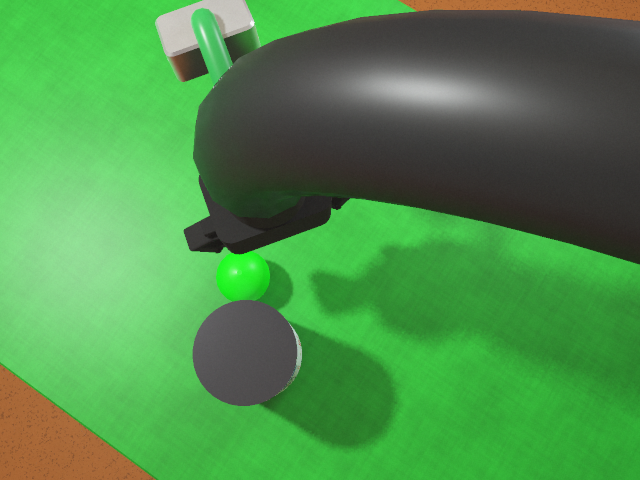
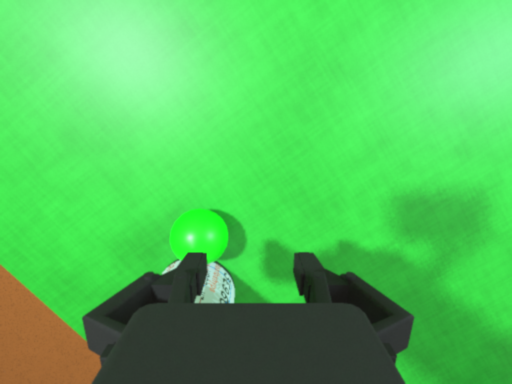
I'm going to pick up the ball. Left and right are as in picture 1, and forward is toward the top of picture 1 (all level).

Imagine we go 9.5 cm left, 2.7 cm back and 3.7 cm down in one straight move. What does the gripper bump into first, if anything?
Nothing
